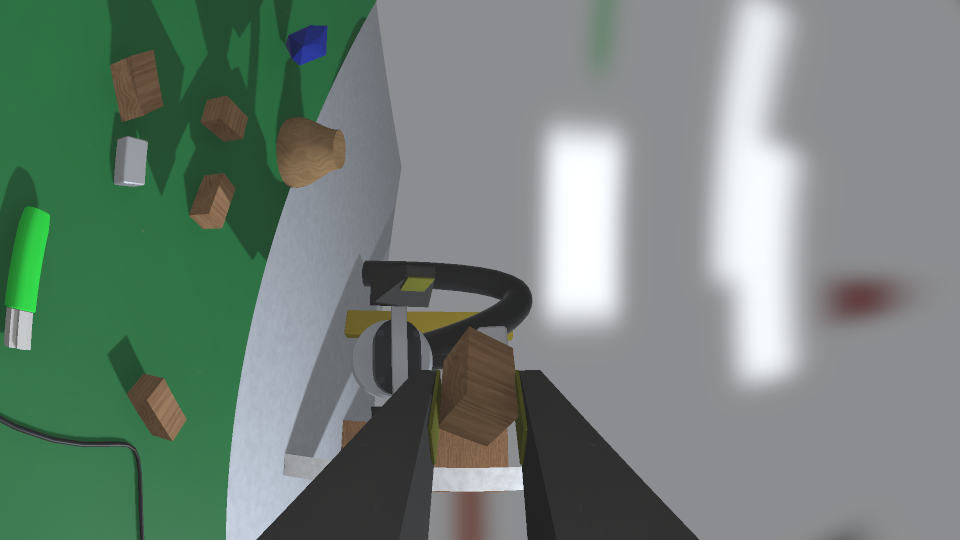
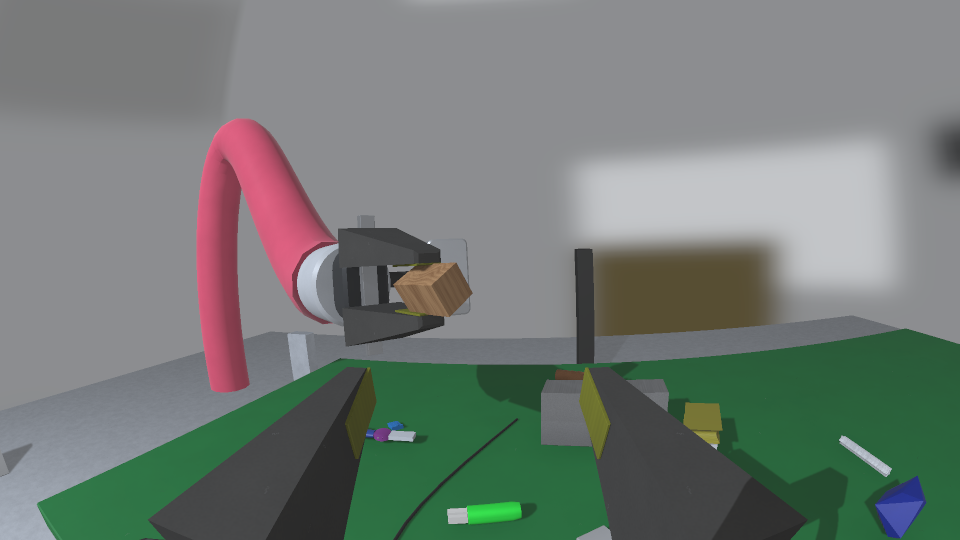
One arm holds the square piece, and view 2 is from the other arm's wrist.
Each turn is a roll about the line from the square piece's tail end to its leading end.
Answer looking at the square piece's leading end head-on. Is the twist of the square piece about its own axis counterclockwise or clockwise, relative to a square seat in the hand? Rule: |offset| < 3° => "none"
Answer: Counterclockwise

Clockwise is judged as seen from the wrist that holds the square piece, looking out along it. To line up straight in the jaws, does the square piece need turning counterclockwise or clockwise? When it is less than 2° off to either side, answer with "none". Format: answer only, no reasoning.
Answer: Counterclockwise

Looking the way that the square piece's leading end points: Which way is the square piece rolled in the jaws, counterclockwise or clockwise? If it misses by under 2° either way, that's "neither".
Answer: Clockwise
